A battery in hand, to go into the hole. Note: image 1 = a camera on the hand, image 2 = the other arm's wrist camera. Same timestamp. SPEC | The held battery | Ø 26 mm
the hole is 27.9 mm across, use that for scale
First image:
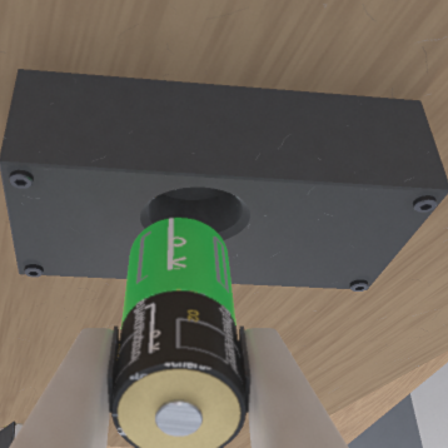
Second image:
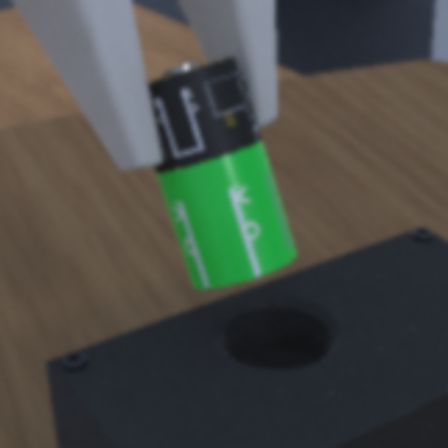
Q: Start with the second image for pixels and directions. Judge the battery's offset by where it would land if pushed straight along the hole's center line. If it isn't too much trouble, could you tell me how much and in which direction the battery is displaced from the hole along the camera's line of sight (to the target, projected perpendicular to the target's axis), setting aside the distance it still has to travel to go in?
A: 2 mm away from the camera

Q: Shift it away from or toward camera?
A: Toward

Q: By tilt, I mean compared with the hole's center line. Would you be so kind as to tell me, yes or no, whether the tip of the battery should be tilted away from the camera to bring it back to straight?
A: Yes

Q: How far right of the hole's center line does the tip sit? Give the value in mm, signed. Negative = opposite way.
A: -8

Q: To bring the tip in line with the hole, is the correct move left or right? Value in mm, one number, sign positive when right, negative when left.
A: 8

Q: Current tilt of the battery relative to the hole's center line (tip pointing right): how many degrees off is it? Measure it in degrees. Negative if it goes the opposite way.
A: 17

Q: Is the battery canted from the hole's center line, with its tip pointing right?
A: Yes
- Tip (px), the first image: [178, 258]
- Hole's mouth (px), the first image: [195, 218]
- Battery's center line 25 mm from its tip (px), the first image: [178, 324]
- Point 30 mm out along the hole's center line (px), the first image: [198, 317]
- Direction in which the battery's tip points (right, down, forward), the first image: [0.00, -0.44, 0.90]
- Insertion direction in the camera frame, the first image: [-0.01, -0.79, 0.62]
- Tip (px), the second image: [245, 271]
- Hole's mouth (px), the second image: [277, 331]
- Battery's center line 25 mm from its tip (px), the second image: [213, 172]
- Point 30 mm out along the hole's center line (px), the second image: [278, 224]
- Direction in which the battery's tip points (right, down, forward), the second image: [0.30, 0.92, 0.25]
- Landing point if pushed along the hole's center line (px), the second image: [245, 327]
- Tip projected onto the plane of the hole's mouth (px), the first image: [178, 206]
